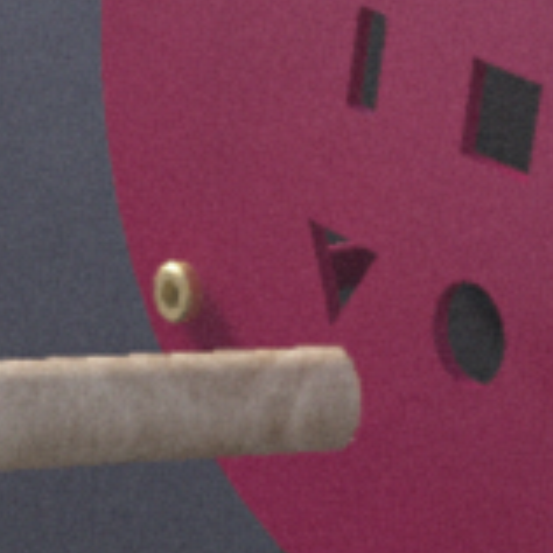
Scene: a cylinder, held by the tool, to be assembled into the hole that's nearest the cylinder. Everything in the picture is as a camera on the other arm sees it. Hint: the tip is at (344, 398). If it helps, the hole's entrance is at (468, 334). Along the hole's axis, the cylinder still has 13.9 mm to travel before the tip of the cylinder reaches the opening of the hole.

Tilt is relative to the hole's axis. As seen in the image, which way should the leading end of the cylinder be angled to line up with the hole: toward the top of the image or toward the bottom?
top
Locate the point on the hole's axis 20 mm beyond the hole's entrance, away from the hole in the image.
(296, 368)
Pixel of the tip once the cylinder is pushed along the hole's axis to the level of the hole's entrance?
(461, 373)
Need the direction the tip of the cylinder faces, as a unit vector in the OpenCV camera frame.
[0.88, 0.02, 0.47]
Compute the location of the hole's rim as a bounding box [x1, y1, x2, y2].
[432, 280, 505, 388]
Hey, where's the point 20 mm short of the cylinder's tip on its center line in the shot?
(122, 409)
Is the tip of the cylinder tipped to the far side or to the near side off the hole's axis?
near side
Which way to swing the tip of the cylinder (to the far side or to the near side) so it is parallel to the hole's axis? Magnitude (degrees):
far side, 17°
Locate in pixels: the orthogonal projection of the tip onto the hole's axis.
(350, 357)
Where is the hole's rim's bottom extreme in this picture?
(478, 388)
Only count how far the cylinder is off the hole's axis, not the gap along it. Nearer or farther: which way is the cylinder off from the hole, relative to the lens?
Farther
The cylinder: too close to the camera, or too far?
Too far
